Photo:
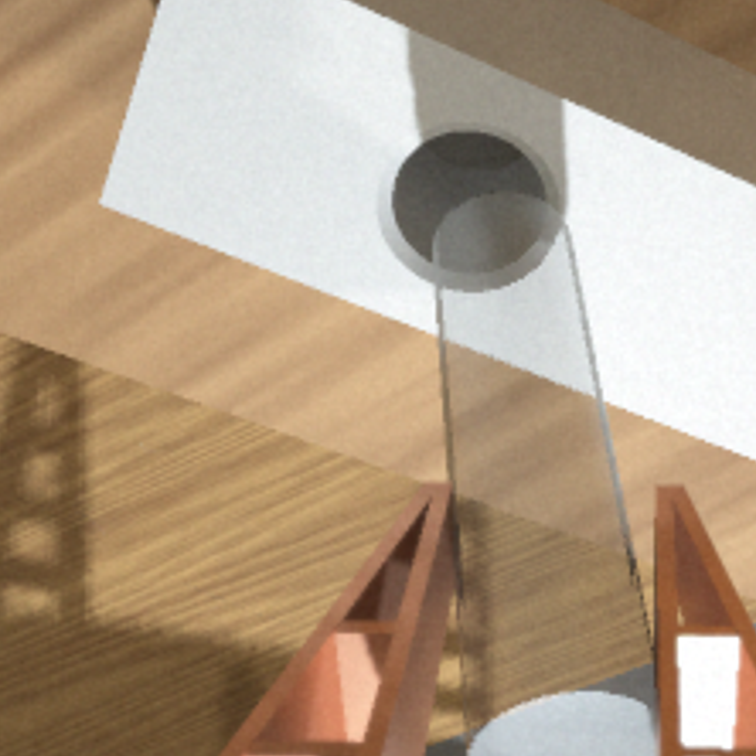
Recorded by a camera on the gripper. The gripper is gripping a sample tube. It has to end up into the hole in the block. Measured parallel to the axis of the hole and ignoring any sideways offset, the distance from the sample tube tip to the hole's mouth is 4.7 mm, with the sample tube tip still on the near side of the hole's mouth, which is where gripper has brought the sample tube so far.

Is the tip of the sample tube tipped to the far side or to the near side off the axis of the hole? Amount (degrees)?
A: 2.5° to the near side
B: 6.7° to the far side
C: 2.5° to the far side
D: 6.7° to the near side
D

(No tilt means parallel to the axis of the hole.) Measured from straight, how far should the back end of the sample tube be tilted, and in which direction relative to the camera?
6.7°, toward the camera

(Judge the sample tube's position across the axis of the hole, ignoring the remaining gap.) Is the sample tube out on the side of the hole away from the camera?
Yes

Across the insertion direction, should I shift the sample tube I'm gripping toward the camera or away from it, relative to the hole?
I should shift it toward the camera.

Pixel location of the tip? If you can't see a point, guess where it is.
(502, 247)

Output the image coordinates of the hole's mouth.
(469, 210)

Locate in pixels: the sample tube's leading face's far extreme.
(497, 299)

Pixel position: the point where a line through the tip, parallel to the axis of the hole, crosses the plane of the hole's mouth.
(503, 229)

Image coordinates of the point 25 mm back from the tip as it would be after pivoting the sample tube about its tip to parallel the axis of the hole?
(498, 356)
